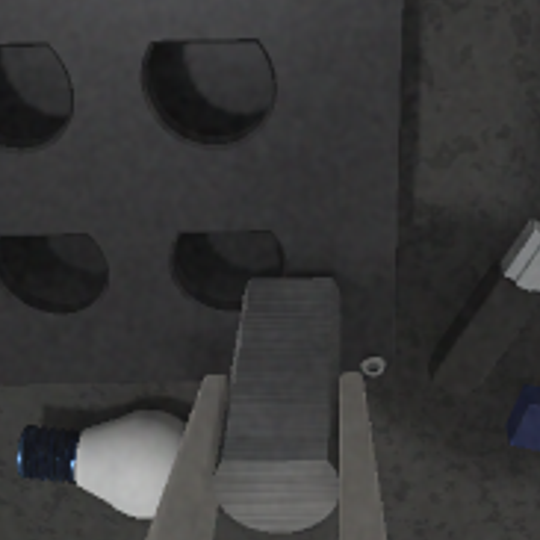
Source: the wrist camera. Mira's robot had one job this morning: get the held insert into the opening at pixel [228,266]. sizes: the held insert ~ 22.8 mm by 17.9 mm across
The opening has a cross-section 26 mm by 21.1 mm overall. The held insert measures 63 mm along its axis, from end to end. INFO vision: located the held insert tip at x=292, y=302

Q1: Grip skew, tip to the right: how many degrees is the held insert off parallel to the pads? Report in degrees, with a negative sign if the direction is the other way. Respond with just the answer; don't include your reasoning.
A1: 0

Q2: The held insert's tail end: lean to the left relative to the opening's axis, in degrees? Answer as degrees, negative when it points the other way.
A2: 0

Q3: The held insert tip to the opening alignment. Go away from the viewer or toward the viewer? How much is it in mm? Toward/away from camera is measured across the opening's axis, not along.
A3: 4.4 mm toward

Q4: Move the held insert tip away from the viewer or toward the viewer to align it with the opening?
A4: toward
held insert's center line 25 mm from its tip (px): x=287, y=364
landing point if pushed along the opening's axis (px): x=293, y=292
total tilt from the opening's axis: 0 deg
